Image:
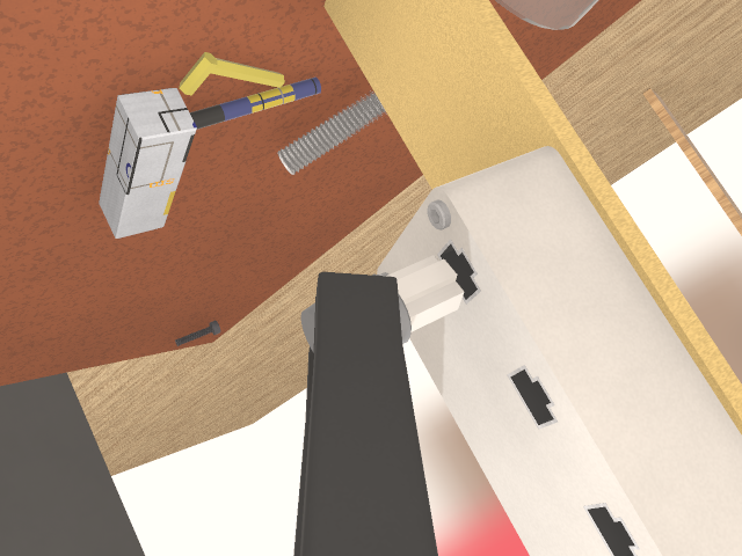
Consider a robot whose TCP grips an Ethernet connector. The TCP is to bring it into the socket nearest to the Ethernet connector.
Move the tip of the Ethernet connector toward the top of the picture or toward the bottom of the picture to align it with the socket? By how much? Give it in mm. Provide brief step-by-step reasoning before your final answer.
Leading end at (446, 281), socket at (458, 272)
Gap along the axis ≈ 2.4 mm
Pushed straight in, it lands at (455, 277)
Its miss has a component of 4.0 px toward the bottom of the picture
Scale that way ≈ 4.47 px/mm
Offset = 4.0 / 4.47 = 0.9 mm
So: 0.9 mm up
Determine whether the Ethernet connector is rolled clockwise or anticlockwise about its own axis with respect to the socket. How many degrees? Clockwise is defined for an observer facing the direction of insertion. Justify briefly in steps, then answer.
Across its leading end, its midline runs from (431, 263) to (462, 300)
Matched to the socket, that would run from (433, 259) to (459, 304)
So it's rolled about 17° anticlockwise
So: 17 deg anticlockwise
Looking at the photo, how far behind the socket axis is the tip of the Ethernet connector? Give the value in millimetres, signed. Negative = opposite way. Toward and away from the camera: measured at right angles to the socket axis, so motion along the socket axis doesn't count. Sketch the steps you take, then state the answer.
Leading end at (446, 281), socket at (458, 272)
Gap along the axis ≈ 2.4 mm
Pushed straight in, it lands at (455, 277)
Its miss has a component of 5.4 px away from the viewer
Scale that way ≈ 2.28 px/mm
Offset = 5.4 / 2.28 = 2.4 mm
So: 2.4
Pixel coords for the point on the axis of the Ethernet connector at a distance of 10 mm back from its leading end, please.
(410, 298)
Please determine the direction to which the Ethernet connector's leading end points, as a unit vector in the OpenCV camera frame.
[0.84, -0.38, 0.40]
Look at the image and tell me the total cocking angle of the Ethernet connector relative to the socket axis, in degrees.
1
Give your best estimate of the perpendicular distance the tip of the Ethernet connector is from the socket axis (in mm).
2.5
